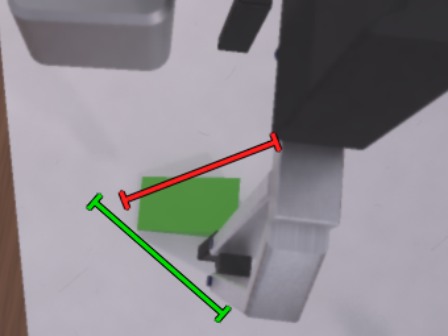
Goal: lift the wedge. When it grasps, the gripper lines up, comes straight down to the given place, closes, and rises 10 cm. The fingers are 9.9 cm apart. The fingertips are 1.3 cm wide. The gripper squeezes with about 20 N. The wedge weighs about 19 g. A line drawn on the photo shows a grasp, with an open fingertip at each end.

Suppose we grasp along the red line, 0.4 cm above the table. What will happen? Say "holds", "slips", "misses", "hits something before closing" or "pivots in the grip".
slips
